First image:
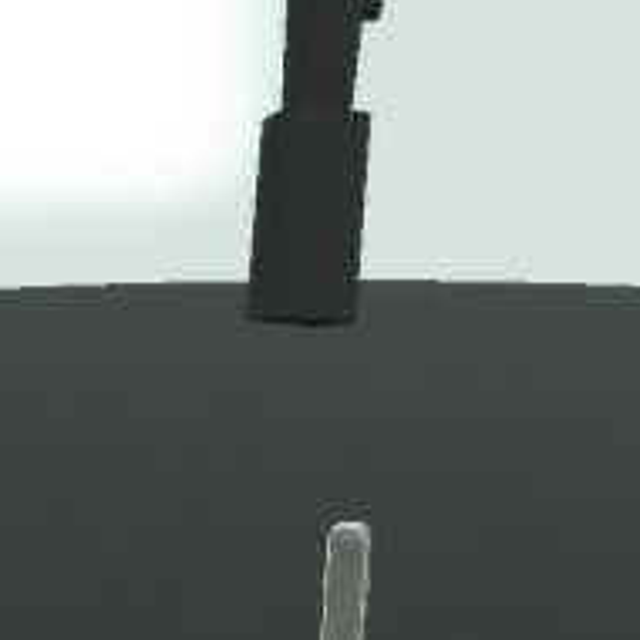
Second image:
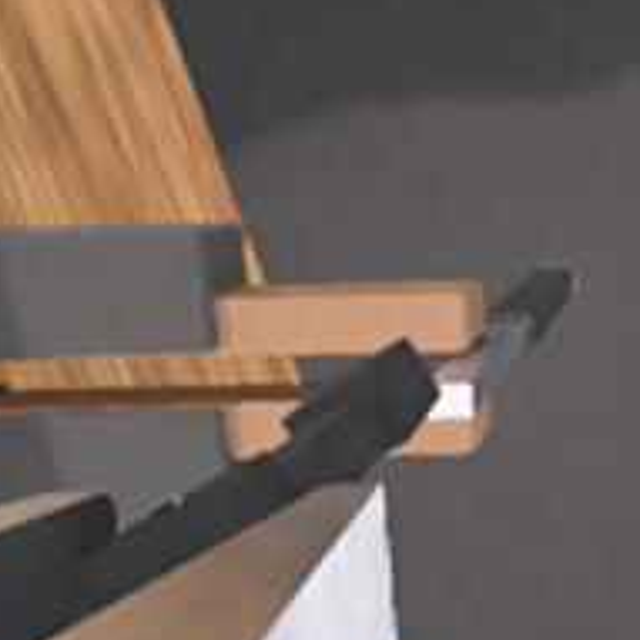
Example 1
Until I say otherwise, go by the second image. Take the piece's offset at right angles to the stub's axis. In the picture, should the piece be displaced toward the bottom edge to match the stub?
Yes
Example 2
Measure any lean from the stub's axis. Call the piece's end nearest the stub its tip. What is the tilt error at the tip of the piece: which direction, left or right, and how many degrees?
Left, 2°
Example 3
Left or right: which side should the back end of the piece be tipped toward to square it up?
Left
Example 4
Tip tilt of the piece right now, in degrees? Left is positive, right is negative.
+2°
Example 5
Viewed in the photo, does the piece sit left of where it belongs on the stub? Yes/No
Yes
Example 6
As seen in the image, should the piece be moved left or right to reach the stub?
Right
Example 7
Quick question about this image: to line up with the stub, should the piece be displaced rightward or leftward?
It should be displaced rightward.
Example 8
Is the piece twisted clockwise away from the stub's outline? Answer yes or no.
No
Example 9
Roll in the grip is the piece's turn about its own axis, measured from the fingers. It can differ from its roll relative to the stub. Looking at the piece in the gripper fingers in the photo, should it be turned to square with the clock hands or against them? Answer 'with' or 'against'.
with
